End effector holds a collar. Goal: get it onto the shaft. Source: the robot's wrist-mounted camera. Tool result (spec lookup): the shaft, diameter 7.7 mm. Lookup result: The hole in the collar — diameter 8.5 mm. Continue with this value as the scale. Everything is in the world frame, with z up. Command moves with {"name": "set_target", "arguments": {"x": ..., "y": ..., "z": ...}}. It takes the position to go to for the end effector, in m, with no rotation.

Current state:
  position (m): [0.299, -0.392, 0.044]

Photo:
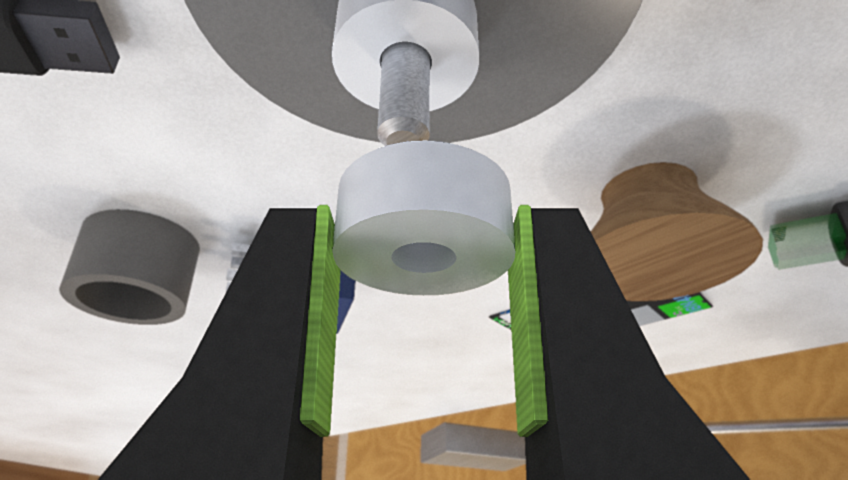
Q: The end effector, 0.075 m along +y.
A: {"name": "set_target", "arguments": {"x": 0.299, "y": -0.317, "z": 0.044}}
